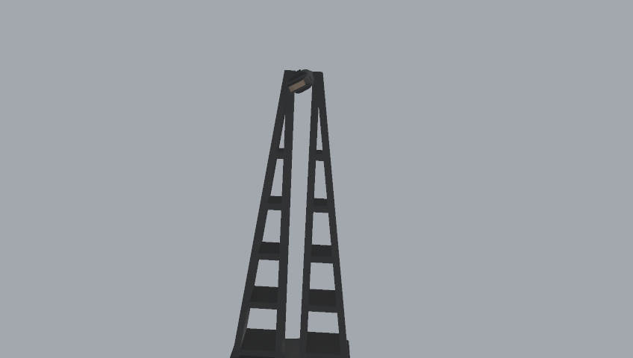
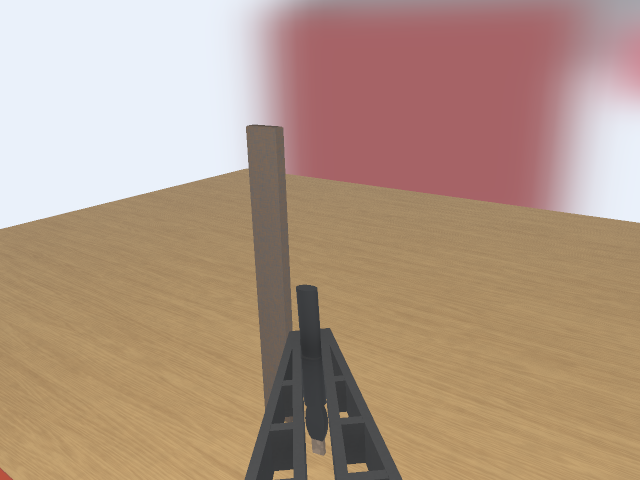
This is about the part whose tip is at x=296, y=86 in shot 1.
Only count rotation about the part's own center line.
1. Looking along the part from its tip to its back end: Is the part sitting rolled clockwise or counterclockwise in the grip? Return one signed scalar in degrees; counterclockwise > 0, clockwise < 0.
29
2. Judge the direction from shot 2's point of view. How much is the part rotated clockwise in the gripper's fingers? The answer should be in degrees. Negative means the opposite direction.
29
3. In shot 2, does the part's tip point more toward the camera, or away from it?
away
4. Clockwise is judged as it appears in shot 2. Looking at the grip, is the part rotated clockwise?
yes
